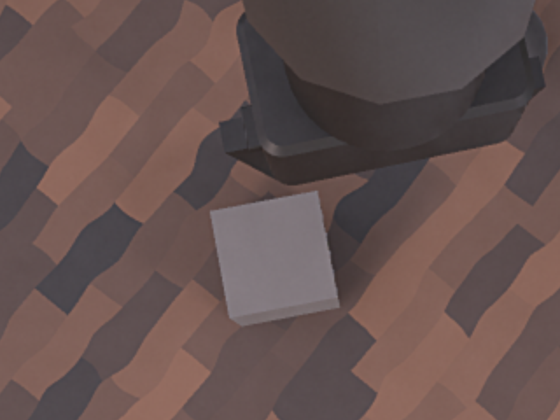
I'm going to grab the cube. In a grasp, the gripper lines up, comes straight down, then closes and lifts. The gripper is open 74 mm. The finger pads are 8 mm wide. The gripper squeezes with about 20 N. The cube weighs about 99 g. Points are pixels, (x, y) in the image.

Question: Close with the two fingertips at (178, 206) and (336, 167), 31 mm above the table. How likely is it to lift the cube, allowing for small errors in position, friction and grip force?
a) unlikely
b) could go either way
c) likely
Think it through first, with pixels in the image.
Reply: Way in: clear.
Between the pads: nothing. They close 5 mm to the side of it.
Answer: a
